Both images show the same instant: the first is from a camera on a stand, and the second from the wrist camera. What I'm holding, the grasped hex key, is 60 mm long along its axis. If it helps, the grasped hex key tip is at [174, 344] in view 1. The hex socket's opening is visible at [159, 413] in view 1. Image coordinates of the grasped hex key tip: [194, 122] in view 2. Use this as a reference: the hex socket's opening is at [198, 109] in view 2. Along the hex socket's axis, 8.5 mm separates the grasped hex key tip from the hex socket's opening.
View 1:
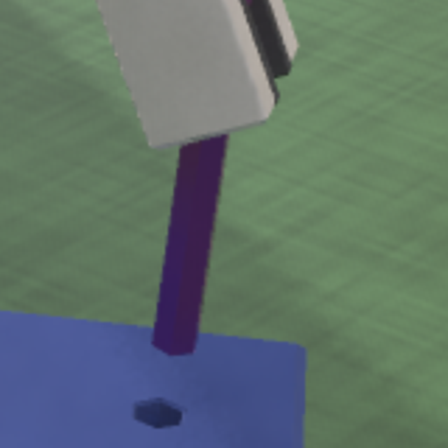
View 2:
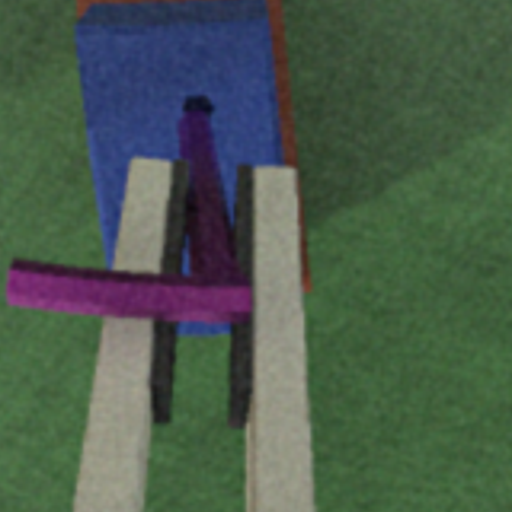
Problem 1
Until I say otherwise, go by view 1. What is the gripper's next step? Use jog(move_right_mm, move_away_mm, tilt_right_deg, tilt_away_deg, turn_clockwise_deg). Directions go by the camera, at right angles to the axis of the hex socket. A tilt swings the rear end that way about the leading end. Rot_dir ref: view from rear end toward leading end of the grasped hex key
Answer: jog(-0.7, -0.3, -1, 5, -8)
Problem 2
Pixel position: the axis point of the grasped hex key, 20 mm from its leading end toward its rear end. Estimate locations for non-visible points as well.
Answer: [197, 189]
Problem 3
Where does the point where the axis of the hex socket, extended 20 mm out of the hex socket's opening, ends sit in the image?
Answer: [179, 252]
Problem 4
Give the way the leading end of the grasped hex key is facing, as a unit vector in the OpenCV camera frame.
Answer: [-0.17, 0.88, 0.45]
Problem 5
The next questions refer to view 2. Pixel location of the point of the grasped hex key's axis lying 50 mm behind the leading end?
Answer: [215, 266]
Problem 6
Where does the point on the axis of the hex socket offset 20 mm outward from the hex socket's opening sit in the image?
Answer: [193, 152]
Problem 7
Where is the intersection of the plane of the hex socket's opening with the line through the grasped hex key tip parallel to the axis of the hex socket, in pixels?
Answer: [196, 105]
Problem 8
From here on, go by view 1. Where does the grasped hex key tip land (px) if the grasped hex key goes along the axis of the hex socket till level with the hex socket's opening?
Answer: [165, 412]
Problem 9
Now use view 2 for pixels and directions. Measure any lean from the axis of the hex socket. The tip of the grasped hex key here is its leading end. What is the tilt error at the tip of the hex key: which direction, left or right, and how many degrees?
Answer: Left, 5°
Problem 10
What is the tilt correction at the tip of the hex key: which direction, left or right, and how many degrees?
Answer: Right, 5°
